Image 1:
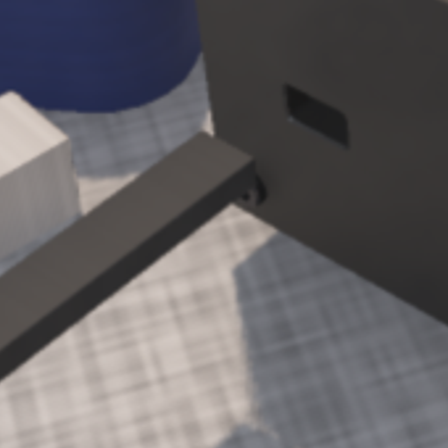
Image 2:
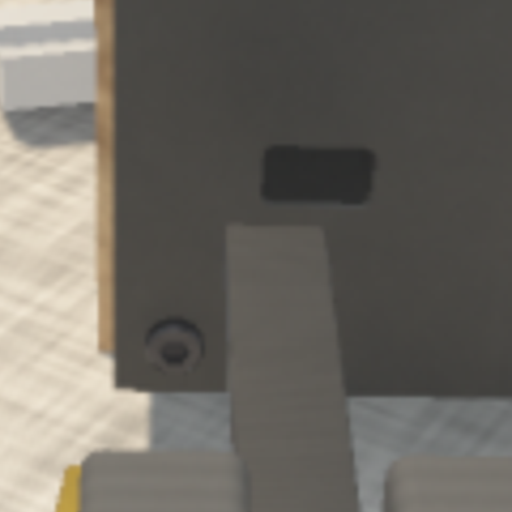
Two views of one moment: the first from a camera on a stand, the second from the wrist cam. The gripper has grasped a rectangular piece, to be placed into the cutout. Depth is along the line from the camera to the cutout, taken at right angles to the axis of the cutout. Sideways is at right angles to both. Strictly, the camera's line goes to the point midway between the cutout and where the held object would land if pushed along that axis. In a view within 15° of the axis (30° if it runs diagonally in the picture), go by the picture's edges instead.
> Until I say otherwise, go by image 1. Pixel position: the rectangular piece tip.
(230, 156)
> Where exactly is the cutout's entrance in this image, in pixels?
(315, 117)
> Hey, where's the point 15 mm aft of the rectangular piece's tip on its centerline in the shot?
(130, 231)
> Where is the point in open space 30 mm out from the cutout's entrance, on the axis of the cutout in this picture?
(118, 276)
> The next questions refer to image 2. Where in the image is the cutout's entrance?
(318, 177)
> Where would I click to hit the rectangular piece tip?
(274, 246)
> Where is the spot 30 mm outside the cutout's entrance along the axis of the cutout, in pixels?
(341, 385)
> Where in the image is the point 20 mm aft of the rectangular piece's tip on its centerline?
(285, 381)
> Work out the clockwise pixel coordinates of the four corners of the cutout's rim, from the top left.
(265, 148), (374, 151), (369, 206), (262, 203)
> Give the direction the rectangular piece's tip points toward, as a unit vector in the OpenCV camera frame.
[-0.04, -0.63, 0.77]
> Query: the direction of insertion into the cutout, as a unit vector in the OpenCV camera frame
[-0.04, -0.67, 0.75]
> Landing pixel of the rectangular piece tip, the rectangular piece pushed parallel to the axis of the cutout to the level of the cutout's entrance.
(269, 187)
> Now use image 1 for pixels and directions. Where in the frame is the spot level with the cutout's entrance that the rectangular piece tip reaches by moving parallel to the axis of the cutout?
(289, 109)
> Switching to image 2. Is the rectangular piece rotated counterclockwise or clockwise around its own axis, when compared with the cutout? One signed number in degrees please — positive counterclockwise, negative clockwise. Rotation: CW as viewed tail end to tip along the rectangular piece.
0
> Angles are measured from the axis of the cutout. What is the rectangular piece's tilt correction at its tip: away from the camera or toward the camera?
The tip needs 2° toward the camera.
